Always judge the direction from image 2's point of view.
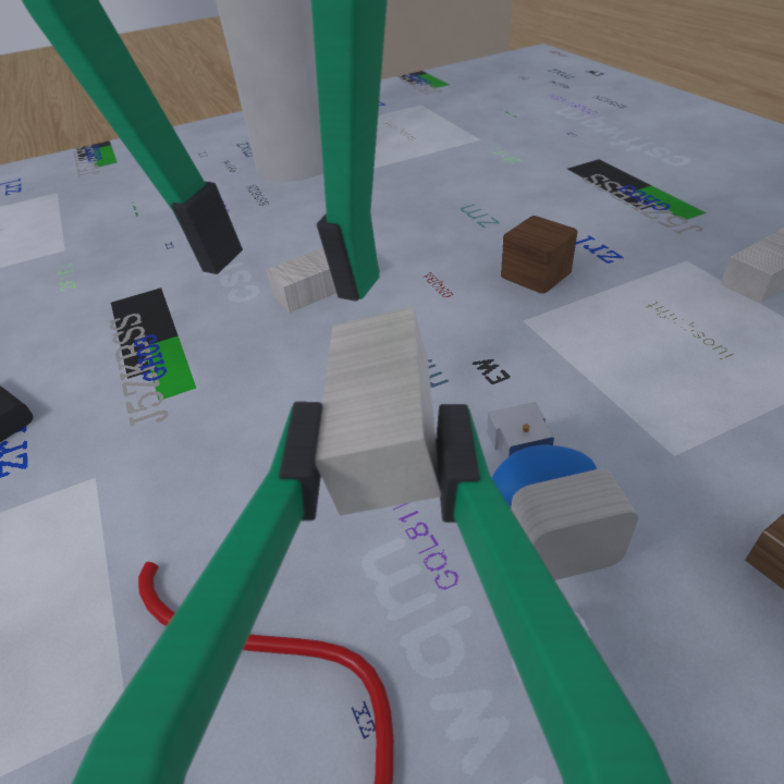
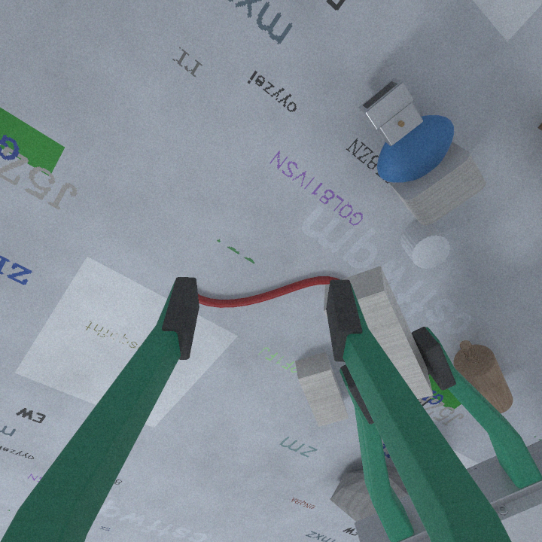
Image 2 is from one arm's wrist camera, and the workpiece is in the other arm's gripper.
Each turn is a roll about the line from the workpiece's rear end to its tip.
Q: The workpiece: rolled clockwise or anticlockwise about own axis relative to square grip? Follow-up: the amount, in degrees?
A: Clockwise, 16°

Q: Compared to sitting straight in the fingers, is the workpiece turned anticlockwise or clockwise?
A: Clockwise
